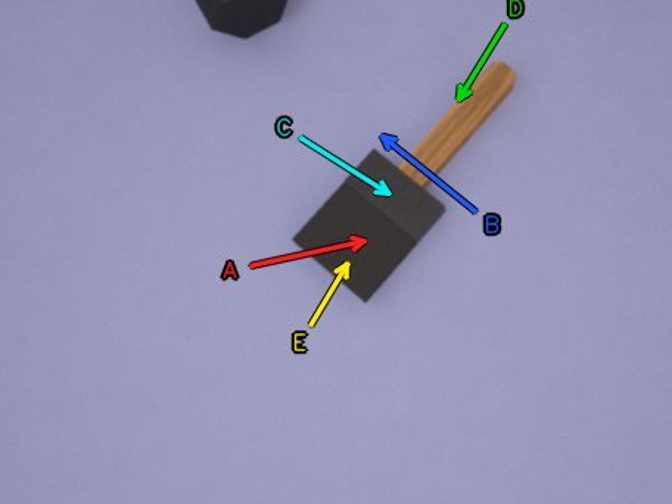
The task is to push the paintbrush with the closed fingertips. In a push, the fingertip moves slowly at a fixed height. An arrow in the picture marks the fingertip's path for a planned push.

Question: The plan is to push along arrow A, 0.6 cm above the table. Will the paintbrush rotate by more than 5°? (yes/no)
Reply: yes
